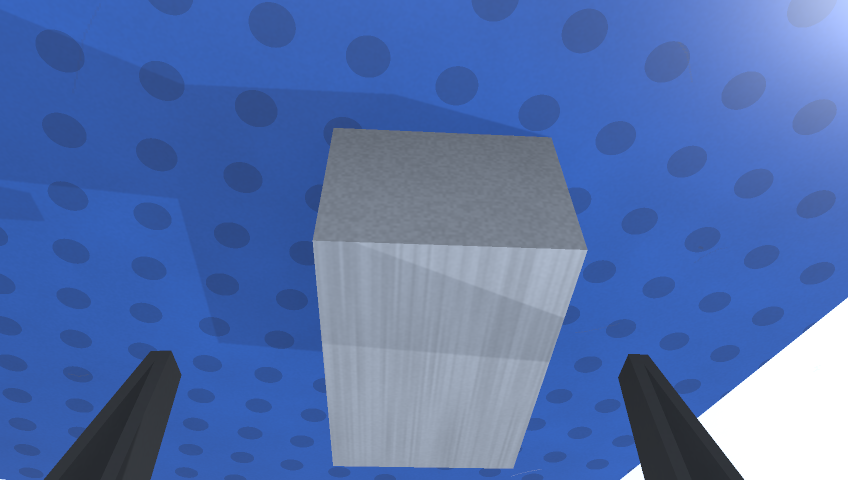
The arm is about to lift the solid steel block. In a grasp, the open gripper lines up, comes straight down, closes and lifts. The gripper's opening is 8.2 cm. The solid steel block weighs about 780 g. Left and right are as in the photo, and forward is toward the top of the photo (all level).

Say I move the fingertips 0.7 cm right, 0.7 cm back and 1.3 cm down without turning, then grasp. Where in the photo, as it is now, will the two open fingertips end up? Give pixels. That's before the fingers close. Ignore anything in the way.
(240, 330) and (634, 334)

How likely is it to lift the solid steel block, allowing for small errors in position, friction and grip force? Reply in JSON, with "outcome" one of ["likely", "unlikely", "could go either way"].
{"outcome": "likely"}
